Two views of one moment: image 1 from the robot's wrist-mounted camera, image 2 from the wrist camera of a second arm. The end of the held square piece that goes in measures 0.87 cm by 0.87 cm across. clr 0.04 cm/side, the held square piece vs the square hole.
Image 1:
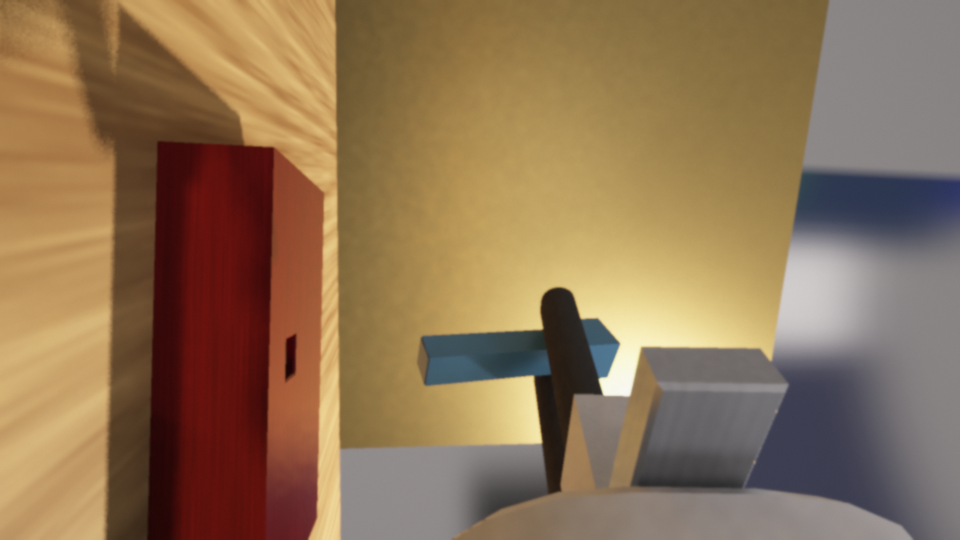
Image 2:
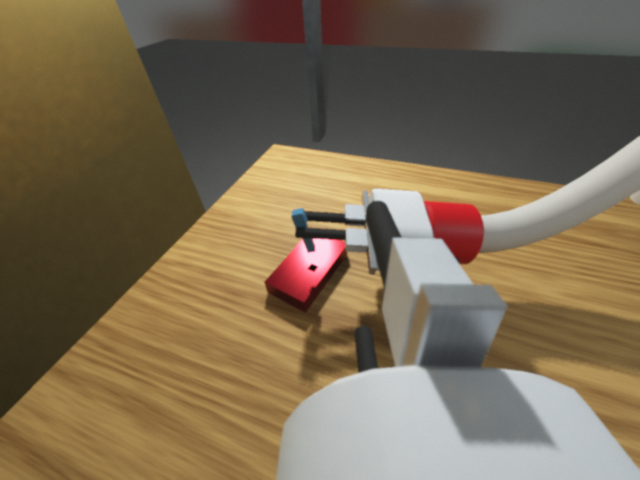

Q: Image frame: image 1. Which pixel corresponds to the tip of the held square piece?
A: [422, 360]
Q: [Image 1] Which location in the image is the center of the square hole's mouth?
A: [290, 357]
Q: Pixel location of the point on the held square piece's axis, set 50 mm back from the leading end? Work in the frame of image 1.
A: [594, 348]
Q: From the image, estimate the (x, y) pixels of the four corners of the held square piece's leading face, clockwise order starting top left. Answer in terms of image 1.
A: [420, 338], [427, 358], [423, 383], [416, 362]
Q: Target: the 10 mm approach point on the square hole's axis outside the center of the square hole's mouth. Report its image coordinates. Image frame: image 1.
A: [334, 357]
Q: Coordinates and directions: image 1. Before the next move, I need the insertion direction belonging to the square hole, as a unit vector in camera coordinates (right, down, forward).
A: [-0.99, -0.02, -0.13]
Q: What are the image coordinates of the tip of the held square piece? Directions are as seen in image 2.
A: [311, 250]
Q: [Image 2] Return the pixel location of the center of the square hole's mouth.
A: [312, 267]
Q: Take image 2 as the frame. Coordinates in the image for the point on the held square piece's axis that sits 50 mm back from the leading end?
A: [298, 214]
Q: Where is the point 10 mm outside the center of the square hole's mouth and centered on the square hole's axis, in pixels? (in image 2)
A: [312, 262]
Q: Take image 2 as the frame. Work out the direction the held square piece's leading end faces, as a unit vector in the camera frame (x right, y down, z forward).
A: [0.25, 0.75, 0.61]
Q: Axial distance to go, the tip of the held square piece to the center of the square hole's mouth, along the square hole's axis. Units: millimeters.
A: 31 mm
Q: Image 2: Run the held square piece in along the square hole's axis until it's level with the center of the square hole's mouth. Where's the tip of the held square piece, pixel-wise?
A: [313, 267]
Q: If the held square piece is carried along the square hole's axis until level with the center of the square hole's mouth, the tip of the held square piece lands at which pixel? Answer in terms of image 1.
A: [290, 361]
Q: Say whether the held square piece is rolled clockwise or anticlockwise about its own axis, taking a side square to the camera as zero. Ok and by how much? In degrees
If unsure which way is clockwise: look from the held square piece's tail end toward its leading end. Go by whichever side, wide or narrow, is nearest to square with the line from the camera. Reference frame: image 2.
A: Unclear from this view: probably between 36° clockwise and 7° anticlockwise. I'd look again from closer, or from another side.
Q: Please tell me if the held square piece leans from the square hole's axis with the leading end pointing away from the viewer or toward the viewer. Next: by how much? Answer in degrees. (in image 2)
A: toward, 7°
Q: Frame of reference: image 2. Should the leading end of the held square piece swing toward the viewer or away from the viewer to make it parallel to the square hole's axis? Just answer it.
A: away
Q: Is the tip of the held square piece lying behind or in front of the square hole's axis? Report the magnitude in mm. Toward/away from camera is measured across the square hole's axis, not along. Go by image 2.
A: 0 mm
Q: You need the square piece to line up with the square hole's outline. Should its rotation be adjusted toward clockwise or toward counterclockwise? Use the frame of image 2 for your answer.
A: It should be adjusted toward clockwise.
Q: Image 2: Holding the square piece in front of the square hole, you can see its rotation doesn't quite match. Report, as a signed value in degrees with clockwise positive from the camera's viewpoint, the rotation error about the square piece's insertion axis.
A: -30 degrees
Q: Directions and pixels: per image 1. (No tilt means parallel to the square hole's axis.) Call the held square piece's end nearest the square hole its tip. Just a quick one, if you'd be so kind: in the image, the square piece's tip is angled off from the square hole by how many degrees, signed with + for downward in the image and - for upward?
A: +4°
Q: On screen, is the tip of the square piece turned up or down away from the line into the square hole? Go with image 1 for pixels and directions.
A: down
